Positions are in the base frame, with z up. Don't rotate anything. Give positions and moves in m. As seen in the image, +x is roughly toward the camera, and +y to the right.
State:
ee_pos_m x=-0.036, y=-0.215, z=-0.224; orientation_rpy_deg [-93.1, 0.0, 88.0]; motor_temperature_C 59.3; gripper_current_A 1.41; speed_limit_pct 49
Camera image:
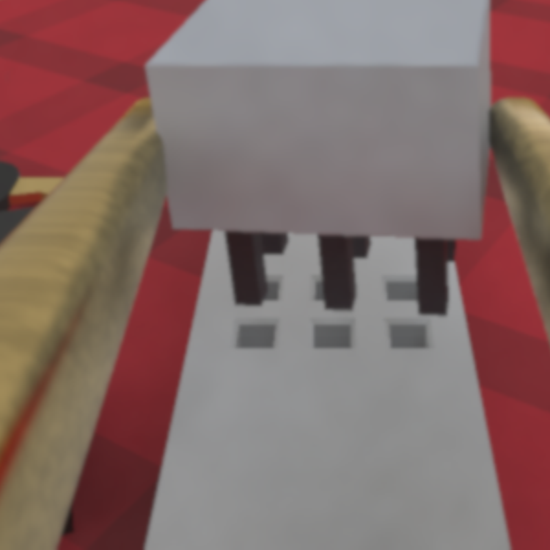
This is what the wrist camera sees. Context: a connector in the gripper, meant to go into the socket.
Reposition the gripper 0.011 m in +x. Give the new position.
x=-0.025, y=-0.215, z=-0.224

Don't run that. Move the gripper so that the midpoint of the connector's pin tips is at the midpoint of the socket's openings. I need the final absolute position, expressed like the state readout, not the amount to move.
x=-0.056, y=-0.217, z=-0.245
